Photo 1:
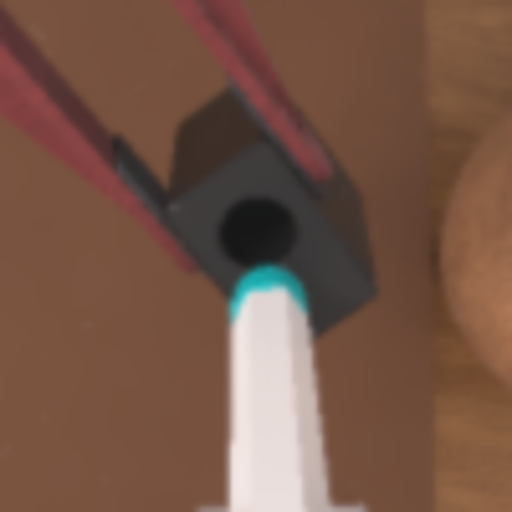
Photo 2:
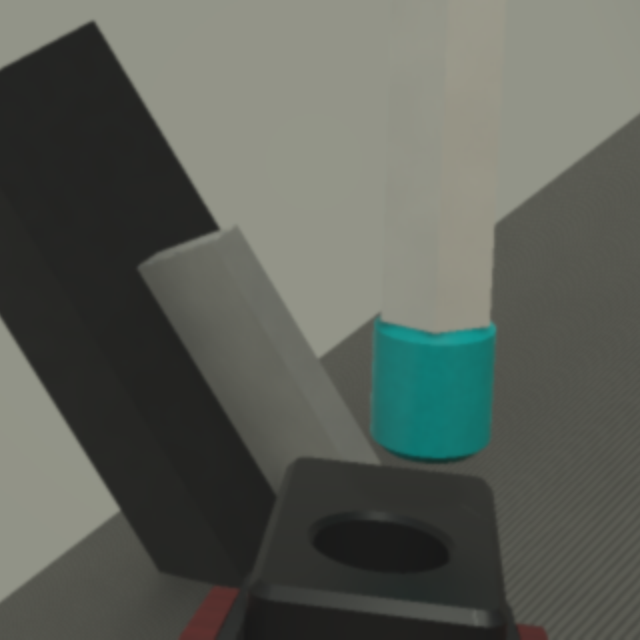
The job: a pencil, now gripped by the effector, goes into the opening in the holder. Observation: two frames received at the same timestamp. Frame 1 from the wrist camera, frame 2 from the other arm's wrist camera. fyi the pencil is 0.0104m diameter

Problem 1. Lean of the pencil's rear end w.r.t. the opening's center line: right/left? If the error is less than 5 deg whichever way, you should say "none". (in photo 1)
none

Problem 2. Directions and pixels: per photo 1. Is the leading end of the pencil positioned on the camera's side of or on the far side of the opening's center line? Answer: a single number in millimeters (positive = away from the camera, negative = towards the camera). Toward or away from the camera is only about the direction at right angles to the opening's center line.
+7.9

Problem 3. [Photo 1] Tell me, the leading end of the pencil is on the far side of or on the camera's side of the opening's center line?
far side

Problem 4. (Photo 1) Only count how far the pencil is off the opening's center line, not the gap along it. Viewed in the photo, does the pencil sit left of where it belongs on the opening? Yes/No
No

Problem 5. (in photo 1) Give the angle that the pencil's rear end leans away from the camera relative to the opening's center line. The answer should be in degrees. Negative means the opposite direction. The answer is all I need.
-5.0

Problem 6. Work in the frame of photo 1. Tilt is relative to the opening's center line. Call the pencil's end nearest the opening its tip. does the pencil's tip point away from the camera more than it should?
yes

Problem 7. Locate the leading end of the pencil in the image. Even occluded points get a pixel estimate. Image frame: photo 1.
[269, 300]

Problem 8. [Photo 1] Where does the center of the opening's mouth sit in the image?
[258, 236]

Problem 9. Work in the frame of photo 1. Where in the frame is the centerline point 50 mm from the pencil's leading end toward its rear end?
[274, 407]

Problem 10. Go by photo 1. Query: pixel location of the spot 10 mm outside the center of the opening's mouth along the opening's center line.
[258, 257]

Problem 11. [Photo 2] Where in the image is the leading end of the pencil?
[429, 444]

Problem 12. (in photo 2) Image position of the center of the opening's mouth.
[381, 540]

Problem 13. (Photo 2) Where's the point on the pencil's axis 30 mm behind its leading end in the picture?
[443, 102]

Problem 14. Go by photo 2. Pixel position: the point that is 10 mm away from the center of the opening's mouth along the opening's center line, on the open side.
[393, 423]

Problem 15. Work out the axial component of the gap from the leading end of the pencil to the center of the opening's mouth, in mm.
6.1 mm

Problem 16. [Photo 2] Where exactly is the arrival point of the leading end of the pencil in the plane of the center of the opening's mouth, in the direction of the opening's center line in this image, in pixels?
[423, 511]

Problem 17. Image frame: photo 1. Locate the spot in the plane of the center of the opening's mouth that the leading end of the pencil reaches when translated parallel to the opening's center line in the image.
[269, 286]
